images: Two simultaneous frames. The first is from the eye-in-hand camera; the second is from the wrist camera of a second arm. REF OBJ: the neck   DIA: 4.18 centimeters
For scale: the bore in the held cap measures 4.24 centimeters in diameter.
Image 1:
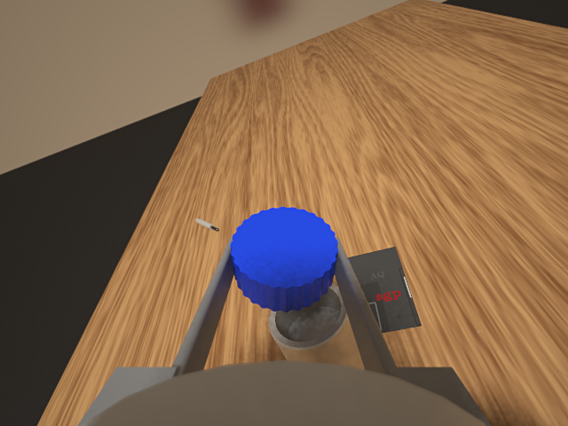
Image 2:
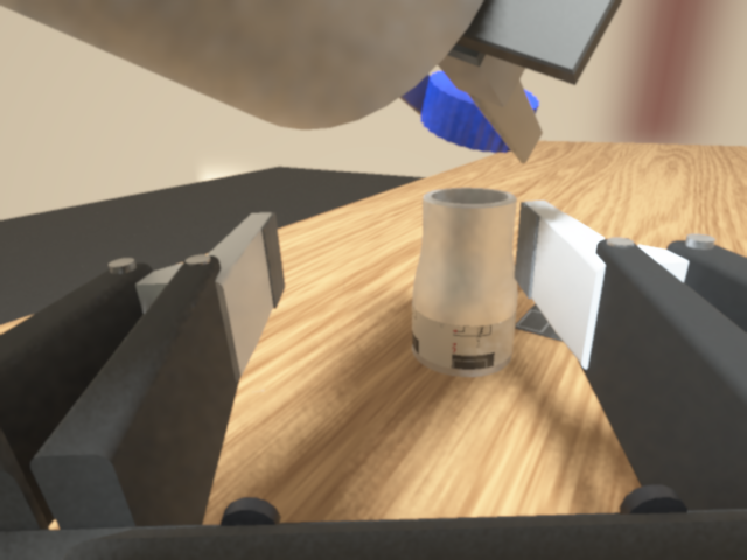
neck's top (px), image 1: (307, 311)
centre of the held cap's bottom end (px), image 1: (284, 267)
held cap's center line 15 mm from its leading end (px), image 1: (284, 246)
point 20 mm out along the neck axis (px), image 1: (294, 284)
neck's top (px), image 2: (469, 195)
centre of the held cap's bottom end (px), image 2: (471, 128)
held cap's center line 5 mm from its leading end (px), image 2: (475, 117)
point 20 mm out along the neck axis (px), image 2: (471, 150)
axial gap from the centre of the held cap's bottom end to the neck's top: 28.7 mm
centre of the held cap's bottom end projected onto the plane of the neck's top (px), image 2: (468, 194)
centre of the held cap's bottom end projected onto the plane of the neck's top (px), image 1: (303, 306)
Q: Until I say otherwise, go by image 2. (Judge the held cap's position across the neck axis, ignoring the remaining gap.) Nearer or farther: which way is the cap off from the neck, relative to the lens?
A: Farther
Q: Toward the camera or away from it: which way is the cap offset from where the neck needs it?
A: Away
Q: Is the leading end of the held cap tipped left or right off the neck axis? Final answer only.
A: left
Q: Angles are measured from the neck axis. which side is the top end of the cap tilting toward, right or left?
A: right
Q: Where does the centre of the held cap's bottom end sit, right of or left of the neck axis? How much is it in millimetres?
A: left, 0.4 mm
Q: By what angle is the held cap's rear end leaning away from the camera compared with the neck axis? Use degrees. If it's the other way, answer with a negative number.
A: -16
